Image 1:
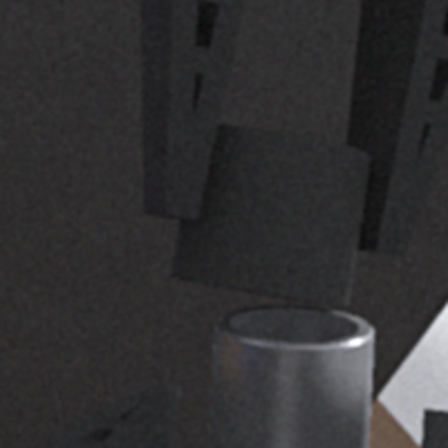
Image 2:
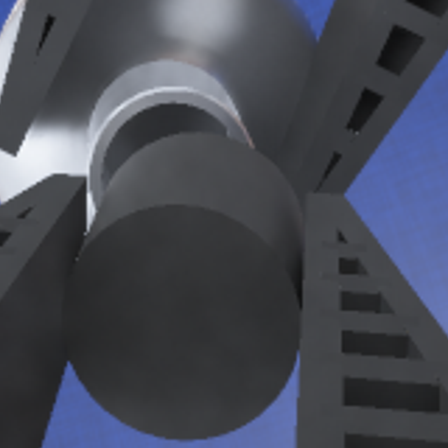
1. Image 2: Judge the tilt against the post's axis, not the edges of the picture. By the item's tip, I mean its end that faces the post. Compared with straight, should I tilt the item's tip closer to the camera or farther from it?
Farther from the camera.
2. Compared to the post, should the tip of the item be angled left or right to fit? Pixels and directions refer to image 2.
Left.
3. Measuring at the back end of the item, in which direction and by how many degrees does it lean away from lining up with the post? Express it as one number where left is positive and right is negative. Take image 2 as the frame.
+11.7°
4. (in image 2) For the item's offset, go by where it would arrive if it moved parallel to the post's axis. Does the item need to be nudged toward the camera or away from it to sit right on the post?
Toward it
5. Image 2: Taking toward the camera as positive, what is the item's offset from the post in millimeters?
-6.8 mm
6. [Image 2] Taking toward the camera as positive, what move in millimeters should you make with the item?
6.8 mm
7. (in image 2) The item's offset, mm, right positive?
1.7 mm
